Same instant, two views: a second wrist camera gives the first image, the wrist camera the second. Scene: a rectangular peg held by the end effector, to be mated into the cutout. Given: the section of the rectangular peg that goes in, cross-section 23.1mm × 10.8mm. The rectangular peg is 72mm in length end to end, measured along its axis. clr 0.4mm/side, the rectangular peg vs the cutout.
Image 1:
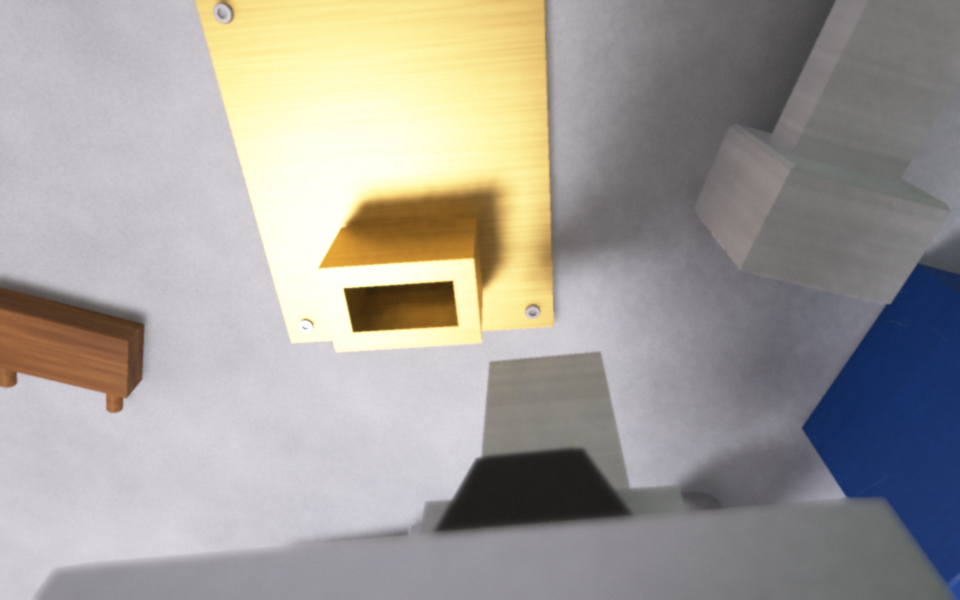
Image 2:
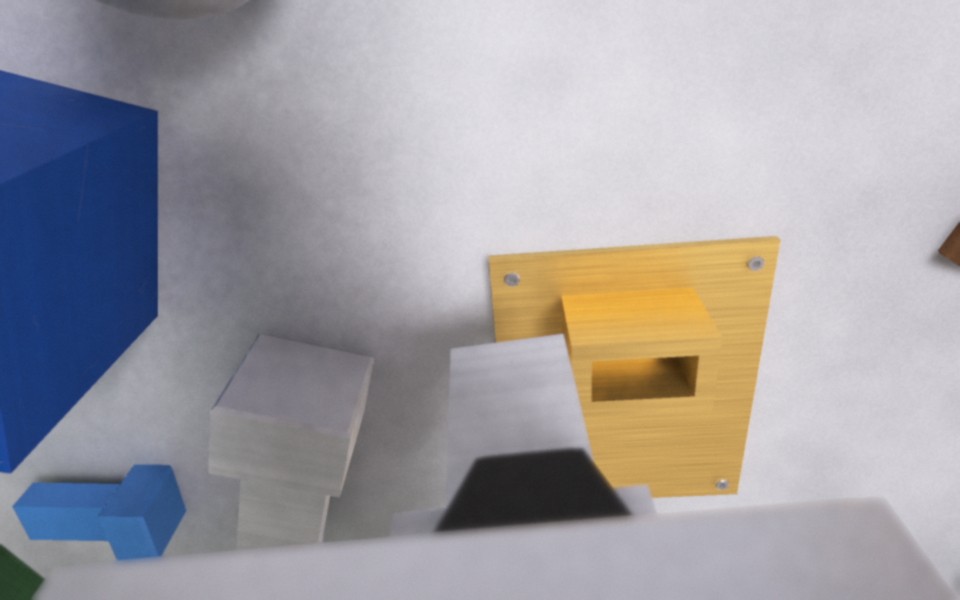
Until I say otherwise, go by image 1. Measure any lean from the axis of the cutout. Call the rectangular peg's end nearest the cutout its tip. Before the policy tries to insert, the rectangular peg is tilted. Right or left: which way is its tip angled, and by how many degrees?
Right, 2 degrees
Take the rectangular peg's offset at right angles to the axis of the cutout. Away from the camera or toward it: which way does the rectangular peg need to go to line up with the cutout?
toward
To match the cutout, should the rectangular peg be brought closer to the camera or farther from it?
Closer
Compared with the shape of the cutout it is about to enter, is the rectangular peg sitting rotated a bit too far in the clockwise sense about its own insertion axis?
No
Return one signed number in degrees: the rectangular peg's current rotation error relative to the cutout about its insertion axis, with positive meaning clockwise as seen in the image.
-4
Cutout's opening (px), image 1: [401, 307]
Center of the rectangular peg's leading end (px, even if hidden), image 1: [546, 374]
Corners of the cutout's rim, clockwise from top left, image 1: [342, 287], [453, 280], [459, 326], [352, 333]
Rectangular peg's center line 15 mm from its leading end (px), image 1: [549, 419]
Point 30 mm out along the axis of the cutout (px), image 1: [378, 393]
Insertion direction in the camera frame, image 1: [0.02, -0.49, 0.87]
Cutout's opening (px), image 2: [644, 379]
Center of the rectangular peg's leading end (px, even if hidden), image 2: [509, 358]
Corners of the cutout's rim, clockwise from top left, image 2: [591, 361], [699, 355], [694, 396], [591, 401]
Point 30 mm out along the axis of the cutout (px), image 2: [678, 476]
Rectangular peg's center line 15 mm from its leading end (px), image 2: [514, 406]
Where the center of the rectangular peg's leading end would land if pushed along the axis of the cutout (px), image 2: [508, 336]
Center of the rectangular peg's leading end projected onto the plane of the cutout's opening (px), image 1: [543, 352]
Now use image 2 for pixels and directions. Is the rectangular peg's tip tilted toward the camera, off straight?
Yes.
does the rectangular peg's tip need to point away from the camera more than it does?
yes
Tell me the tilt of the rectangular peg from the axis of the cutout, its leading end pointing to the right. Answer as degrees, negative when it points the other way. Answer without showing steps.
-2
